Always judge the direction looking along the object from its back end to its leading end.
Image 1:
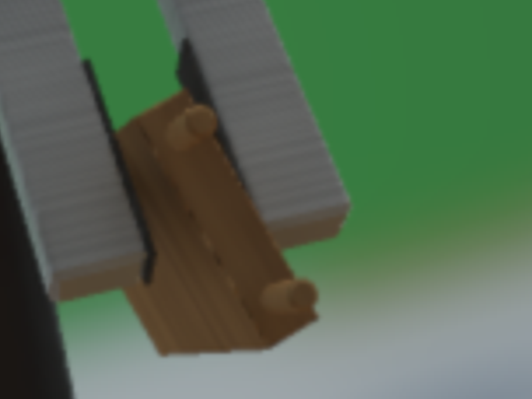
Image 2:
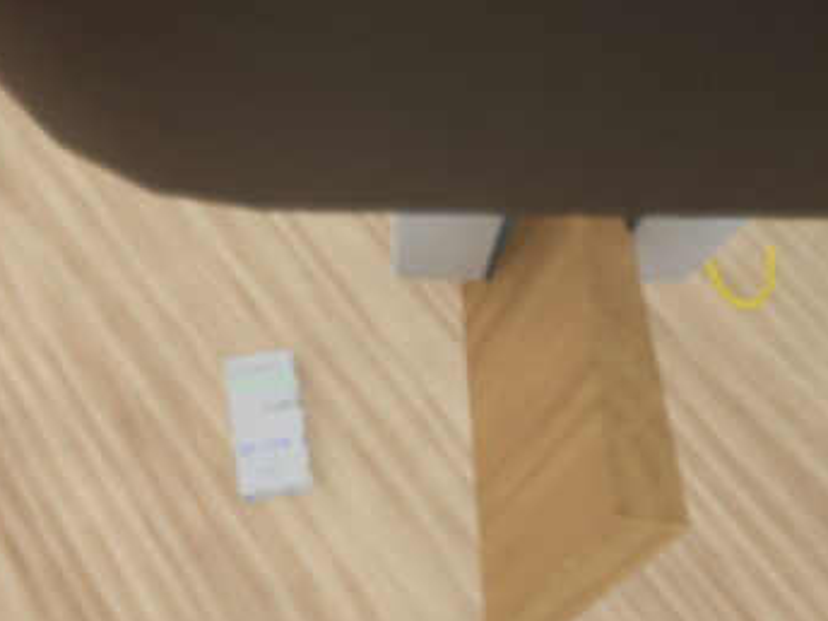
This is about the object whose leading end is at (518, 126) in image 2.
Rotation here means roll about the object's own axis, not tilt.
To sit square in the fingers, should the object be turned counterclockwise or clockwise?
Counterclockwise

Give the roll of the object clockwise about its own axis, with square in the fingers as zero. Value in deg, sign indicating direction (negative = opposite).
17
